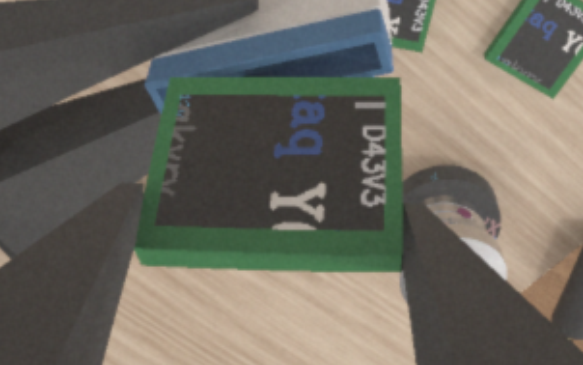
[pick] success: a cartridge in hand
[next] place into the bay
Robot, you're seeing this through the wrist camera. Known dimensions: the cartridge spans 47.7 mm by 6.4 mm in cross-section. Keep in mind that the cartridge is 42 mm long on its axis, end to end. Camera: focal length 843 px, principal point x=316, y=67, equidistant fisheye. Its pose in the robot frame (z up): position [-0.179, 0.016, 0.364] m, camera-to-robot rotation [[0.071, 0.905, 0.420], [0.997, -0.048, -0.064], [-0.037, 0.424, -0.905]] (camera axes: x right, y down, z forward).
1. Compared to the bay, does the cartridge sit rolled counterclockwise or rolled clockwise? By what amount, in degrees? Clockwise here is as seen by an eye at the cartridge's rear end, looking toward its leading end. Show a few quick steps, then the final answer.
Across its leading end, its midline runs from x=172, y=87 to x=400, y=87
Matched to the bay, that would run from x=180, y=103 to x=397, y=69
So it's rolled about 13° clockwise
So: Clockwise, 13°
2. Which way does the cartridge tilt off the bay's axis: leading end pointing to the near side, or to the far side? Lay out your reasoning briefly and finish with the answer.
If it were straight, the cartridge would be seen about 41° from end-on
It's seen about 48° from end-on
Its rear end leans 48 - 41 = 7° to the far side, so its leading end points to the near side
So: Near side
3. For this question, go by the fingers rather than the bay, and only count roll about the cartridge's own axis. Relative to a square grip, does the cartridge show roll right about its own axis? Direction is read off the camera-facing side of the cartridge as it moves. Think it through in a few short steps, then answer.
Across its leading end, its midline runs from x=172, y=87 to x=400, y=87
Square in the fingers, that would run from x=171, y=76 to x=399, y=98
So it's rolled about 8° left
So: No
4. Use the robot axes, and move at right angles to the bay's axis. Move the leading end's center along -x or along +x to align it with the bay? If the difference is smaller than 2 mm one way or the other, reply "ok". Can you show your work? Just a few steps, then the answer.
Move right ≈ -3.9 mm, along [0.17, 0.99, -0.04]
Move to the far side ≈ 1.5 mm, along [0.95, -0.17, -0.25]
x: -3.9 × 0.17 + 1.5 × 0.95 = 0.8 mm
So: ok
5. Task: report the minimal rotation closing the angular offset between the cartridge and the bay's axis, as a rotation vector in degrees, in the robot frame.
[-3, -7, 1]
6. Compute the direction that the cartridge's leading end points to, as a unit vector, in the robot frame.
[-0.37, 0.05, -0.93]
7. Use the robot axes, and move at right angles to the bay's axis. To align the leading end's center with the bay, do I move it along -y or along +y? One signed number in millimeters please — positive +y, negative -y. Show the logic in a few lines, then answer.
Move right ≈ -3.9 mm, along [0.17, 0.99, -0.04]
Move to the far side ≈ 1.5 mm, along [0.95, -0.17, -0.25]
y: -3.9 × 0.99 + 1.5 × -0.17 = -4.1 mm
So: -4.1
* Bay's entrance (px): x=266, y=79
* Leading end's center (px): x=284, y=87
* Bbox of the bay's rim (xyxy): [155, 42, 382, 112]
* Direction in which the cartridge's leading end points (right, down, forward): [0.05, -0.73, 0.68]
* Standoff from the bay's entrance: 3.8 mm
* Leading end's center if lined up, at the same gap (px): x=265, y=91
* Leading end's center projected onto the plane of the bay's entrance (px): x=285, y=75
